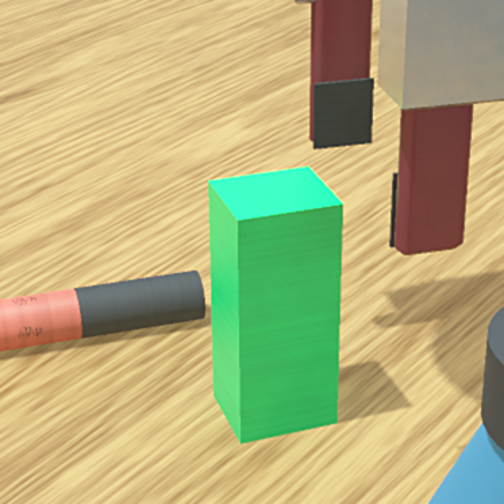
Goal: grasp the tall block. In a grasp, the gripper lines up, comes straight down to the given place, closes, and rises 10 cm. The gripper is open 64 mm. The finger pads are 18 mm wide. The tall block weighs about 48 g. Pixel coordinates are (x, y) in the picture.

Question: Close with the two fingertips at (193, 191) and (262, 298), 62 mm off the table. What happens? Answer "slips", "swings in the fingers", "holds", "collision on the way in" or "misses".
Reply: holds
